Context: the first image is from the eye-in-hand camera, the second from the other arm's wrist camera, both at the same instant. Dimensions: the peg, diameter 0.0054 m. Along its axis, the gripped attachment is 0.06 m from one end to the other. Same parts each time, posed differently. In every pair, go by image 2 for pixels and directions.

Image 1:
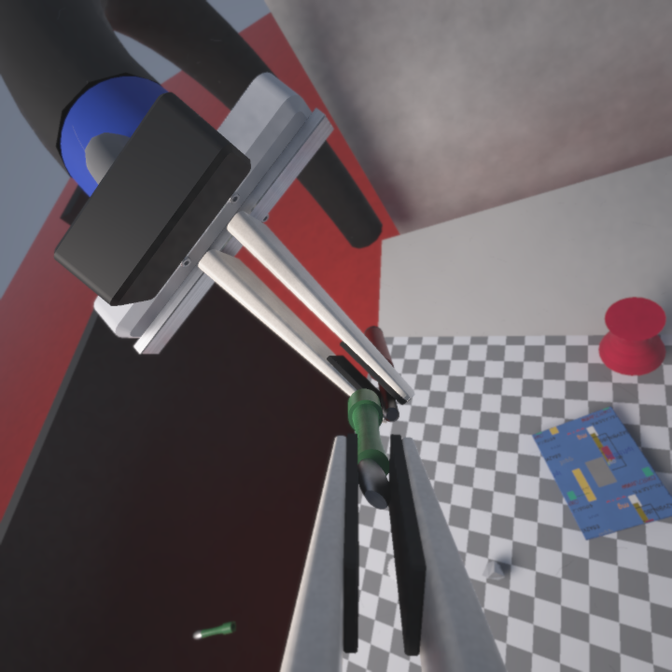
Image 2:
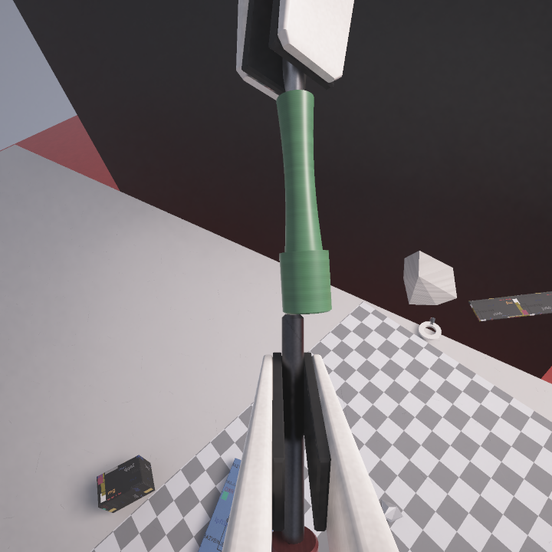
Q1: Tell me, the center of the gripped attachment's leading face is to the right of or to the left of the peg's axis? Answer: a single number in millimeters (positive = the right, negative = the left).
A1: 3.3
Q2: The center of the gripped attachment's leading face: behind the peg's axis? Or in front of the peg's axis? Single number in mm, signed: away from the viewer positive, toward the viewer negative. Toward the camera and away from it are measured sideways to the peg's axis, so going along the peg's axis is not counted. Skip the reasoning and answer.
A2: -10.0
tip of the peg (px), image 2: [292, 314]
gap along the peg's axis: 1.5 mm

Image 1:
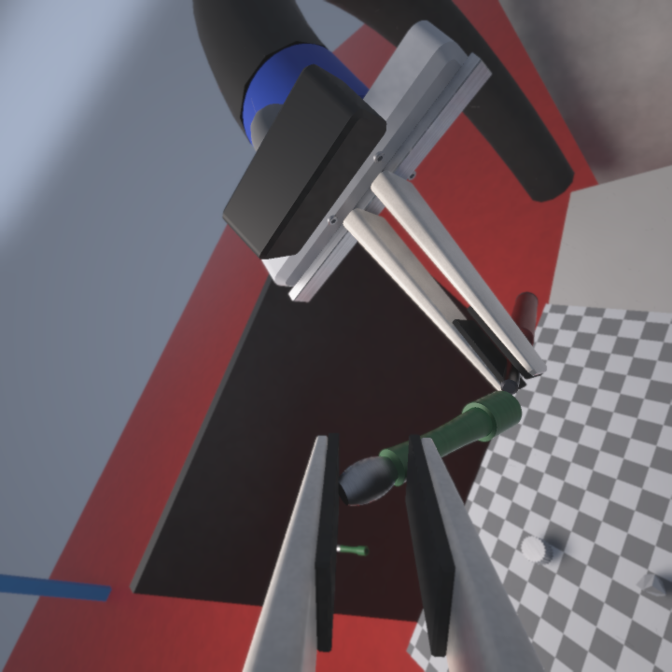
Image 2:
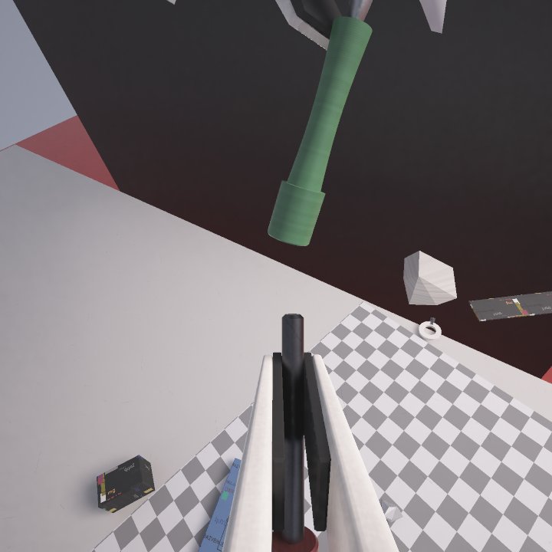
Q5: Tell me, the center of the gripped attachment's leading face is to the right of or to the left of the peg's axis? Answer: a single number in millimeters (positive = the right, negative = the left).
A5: -1.1
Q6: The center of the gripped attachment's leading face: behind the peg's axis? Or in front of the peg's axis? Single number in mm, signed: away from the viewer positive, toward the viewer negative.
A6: -1.1
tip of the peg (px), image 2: [292, 314]
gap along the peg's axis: 18.4 mm

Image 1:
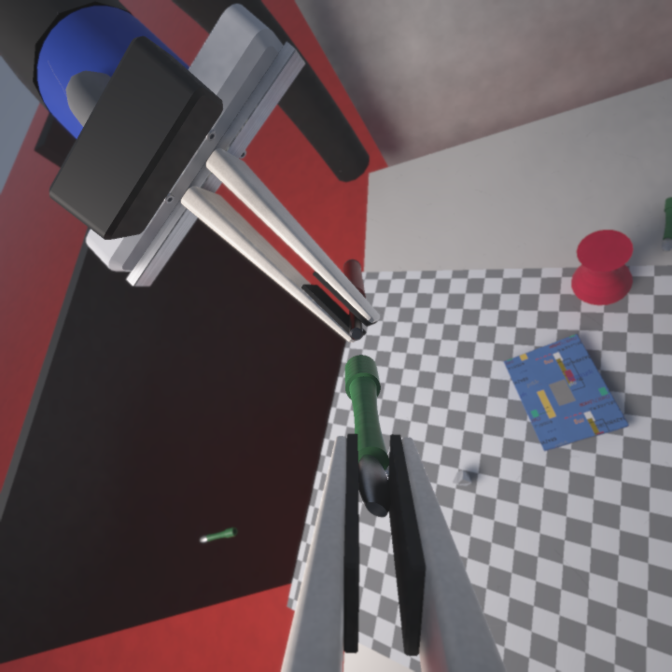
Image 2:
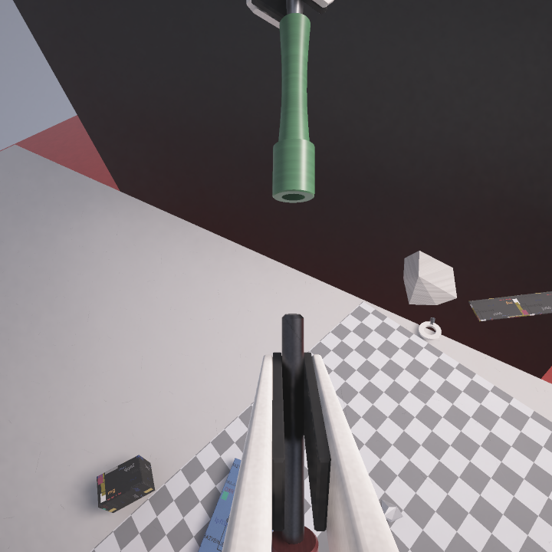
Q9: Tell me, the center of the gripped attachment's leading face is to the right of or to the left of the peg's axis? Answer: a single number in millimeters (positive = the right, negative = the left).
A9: 0.2
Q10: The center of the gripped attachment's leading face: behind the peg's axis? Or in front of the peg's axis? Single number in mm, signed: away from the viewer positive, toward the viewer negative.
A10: 1.3
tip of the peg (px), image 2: [292, 314]
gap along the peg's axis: 29.2 mm

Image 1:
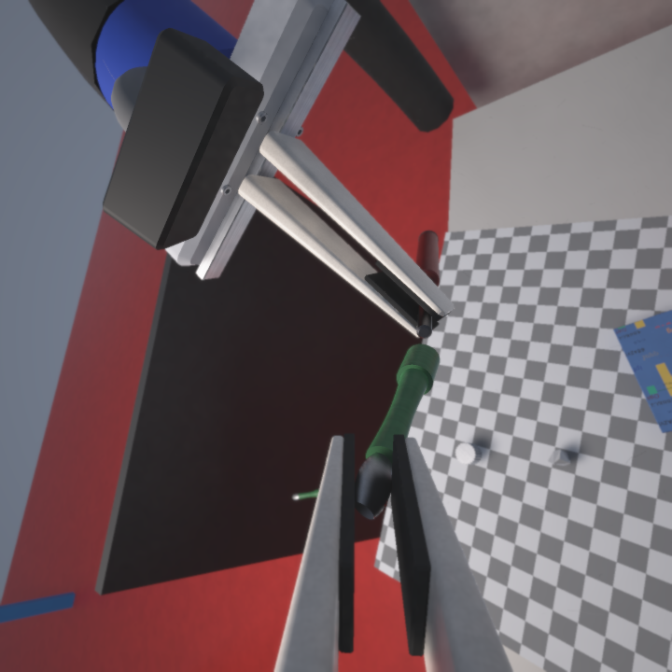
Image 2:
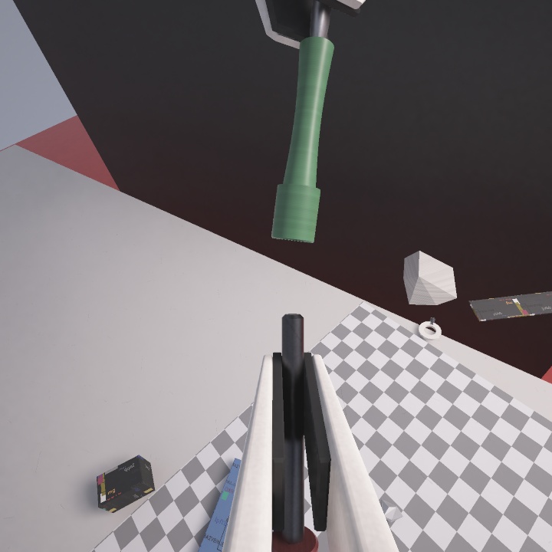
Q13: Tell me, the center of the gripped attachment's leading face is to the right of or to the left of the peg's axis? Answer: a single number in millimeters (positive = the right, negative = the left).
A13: 0.0
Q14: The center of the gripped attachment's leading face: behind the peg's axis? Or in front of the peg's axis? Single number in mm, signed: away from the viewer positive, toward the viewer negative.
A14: 0.0
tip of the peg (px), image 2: [292, 314]
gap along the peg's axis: 18.1 mm

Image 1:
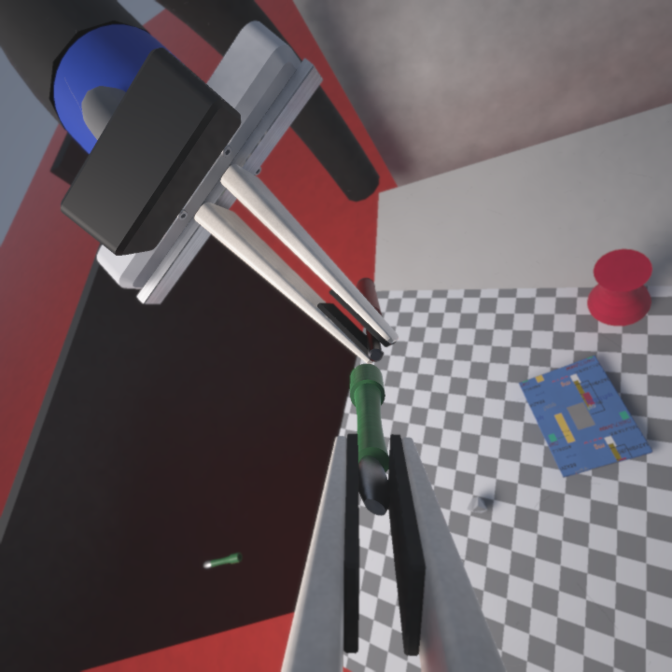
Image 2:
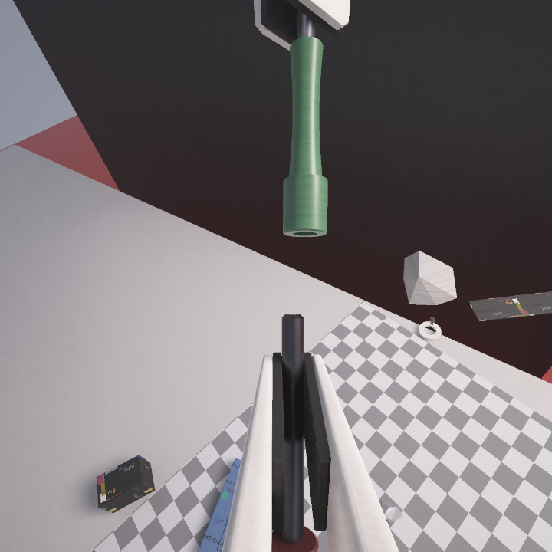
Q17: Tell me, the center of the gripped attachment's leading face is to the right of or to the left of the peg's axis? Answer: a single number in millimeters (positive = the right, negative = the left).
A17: 3.0
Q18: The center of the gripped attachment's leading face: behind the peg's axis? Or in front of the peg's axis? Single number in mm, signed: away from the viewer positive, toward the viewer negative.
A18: -2.6
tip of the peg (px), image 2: [292, 314]
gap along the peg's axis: 19.3 mm
